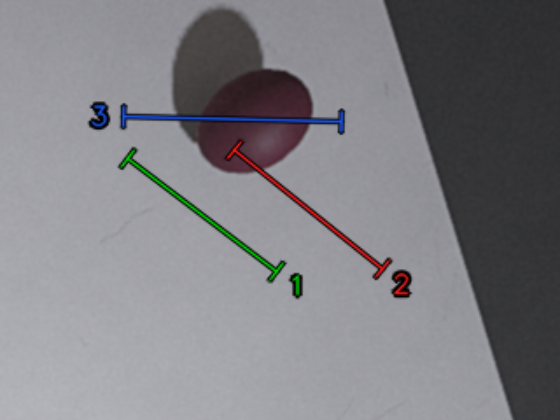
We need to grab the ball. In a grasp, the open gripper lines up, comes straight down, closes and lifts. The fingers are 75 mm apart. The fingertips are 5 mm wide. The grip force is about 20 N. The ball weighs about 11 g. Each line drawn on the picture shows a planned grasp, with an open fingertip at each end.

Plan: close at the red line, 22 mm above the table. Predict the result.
A finger hits the ball on the way in.
